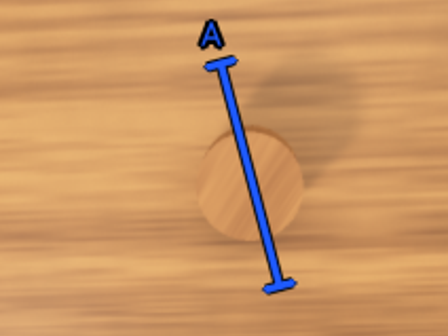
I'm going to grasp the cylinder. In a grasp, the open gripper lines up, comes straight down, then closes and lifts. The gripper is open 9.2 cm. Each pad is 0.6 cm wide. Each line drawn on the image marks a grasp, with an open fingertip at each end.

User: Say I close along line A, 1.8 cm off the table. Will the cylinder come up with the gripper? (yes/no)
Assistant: yes
